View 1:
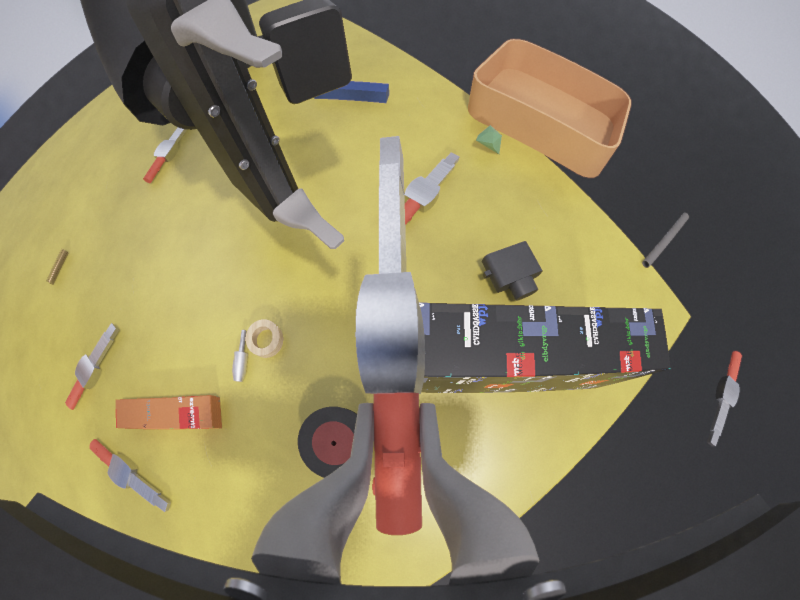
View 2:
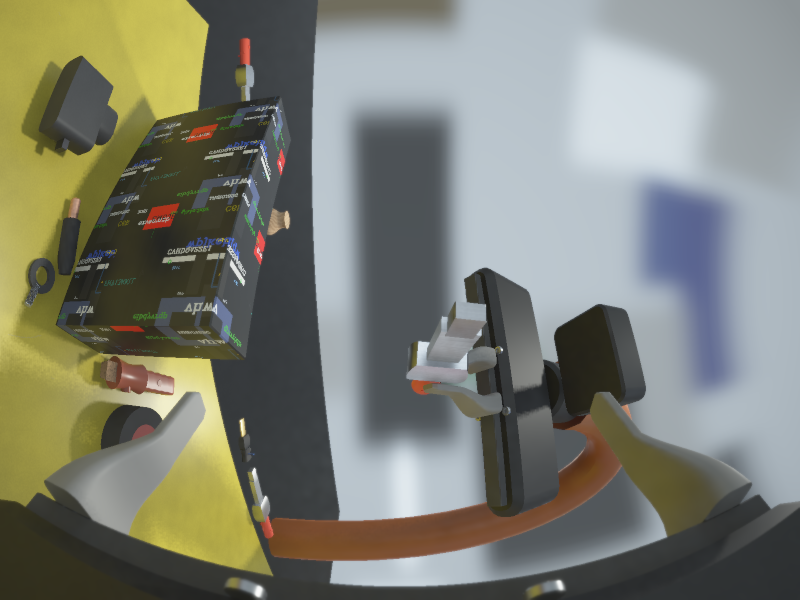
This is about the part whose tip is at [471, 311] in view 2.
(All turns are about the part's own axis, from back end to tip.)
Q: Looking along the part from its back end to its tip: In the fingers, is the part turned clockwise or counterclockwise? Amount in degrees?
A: counterclockwise, 7 degrees
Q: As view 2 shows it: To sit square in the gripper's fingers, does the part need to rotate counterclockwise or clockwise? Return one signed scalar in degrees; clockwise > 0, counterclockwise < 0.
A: -7
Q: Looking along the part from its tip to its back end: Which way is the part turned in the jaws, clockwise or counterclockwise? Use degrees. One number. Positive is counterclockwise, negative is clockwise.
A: -7
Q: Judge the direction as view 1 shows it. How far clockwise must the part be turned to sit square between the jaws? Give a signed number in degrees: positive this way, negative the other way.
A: 7
